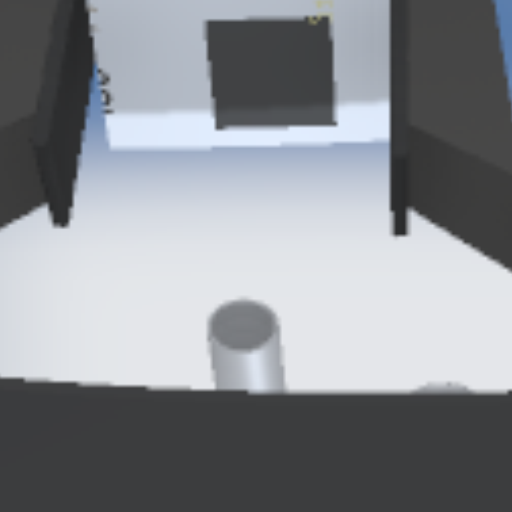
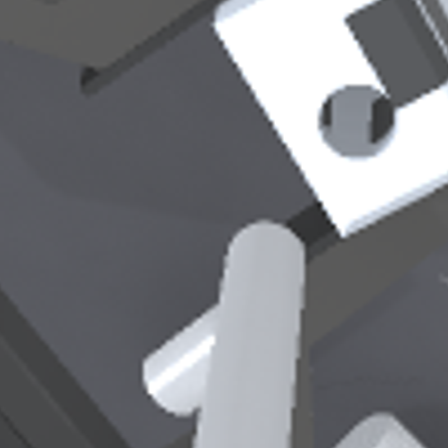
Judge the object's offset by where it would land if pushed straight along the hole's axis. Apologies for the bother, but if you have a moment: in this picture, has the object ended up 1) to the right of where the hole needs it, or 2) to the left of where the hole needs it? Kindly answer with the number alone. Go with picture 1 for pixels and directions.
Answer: 2
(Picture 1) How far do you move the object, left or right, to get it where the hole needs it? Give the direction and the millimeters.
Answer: 1.1 mm right
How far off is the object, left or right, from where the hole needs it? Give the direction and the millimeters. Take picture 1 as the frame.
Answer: 1.1 mm left
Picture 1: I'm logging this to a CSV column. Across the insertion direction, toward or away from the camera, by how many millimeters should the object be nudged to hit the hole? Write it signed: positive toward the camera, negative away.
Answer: -9.8
